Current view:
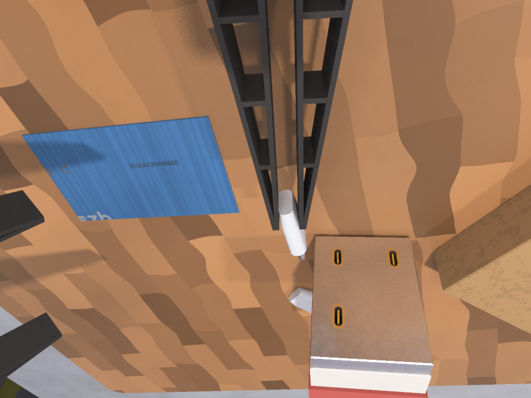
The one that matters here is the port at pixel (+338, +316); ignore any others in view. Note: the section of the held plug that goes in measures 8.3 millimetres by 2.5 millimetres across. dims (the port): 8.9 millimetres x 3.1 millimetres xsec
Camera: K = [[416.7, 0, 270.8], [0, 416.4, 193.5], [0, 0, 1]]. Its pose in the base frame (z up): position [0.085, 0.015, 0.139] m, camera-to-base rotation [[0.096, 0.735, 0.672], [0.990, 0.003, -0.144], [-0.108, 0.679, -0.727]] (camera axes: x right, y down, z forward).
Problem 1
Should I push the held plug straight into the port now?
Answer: No. Swing the held plug's rear end 8° right and 2° away from the camera, pivoting on its leading end. Turn it 6° clockwise, as seen from its rear end. Move the held plug 14 mm right and 13 mm towards the camera. Then slide it straight in.

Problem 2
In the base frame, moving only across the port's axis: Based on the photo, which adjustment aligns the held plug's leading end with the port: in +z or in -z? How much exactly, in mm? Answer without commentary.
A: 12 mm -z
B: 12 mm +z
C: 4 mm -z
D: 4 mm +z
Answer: B

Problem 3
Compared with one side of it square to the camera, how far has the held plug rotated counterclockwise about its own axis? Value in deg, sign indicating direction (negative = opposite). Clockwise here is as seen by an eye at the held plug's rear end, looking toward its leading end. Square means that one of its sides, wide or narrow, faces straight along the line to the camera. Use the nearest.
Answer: -11

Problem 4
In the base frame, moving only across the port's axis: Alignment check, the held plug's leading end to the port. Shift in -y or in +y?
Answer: +y

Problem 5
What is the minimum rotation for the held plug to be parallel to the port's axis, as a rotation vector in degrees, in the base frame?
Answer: [0, -3, -8]

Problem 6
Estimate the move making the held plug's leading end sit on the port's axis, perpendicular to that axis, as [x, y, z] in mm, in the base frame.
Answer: [0.0, 14.7, 12.5]

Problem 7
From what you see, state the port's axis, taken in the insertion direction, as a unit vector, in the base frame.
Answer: [1.00, 0.00, 0.00]

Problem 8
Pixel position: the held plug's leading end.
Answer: (301, 251)

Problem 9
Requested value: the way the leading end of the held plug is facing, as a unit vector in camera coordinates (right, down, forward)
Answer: [0.24, 0.70, 0.68]

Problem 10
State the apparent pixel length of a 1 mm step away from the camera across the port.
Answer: 2.2

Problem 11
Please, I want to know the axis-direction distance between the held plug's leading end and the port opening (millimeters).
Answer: 25

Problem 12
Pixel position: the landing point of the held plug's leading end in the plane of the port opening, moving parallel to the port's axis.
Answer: (304, 289)

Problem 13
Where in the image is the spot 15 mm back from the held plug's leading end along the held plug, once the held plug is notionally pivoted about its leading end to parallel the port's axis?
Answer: (299, 226)

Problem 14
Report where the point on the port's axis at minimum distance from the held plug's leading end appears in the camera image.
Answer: (339, 279)
